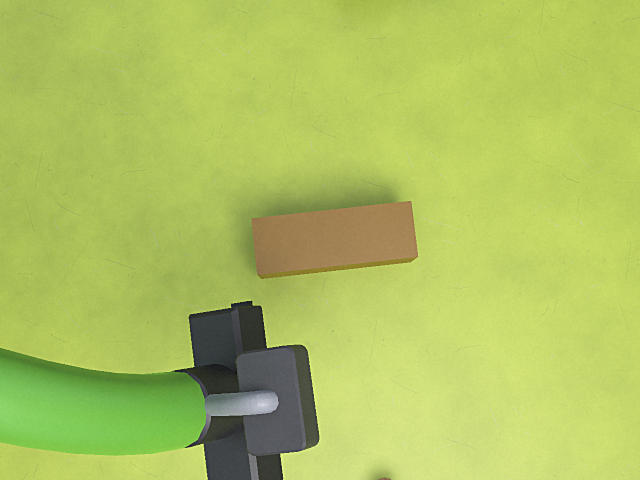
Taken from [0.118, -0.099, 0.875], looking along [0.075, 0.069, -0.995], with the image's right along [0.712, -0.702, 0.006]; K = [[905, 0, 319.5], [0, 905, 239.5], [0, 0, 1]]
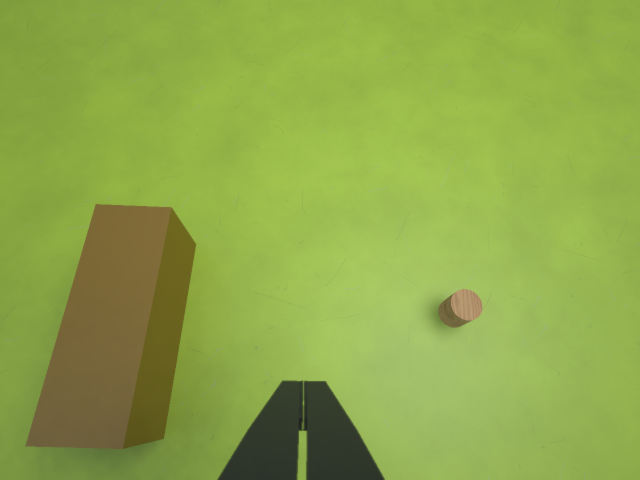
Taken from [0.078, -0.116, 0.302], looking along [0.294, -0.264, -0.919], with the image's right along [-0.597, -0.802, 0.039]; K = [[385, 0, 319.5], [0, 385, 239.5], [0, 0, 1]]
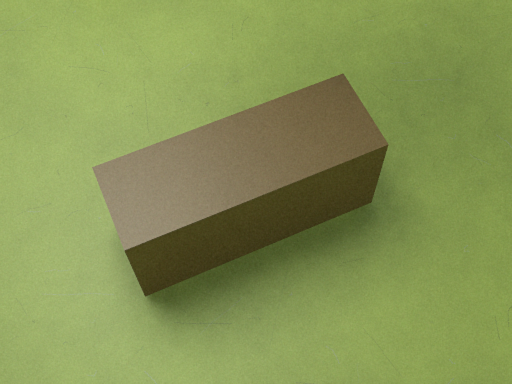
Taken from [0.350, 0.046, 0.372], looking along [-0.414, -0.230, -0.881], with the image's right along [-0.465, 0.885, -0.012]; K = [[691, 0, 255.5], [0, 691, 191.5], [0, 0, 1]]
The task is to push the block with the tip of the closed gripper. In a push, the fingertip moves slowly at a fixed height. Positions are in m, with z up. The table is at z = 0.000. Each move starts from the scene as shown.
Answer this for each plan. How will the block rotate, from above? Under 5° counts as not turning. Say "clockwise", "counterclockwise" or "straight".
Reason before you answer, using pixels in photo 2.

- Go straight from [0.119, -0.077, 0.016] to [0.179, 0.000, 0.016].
Center of mass: [130, 322]
Path: [222, 389] to [79, 384]
Looking along the push, its line passes 0.040 m left of the center of mass.
Pushing on the left turns it clockwise.
Answer: clockwise

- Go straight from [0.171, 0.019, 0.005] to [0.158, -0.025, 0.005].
Center of mass: [130, 322]
Path: [65, 413] to [132, 389]
Looking along the push, its line passes 0.039 m right of the center of mass.
Pushing on the right turns it counterclockwise.
Answer: counterclockwise
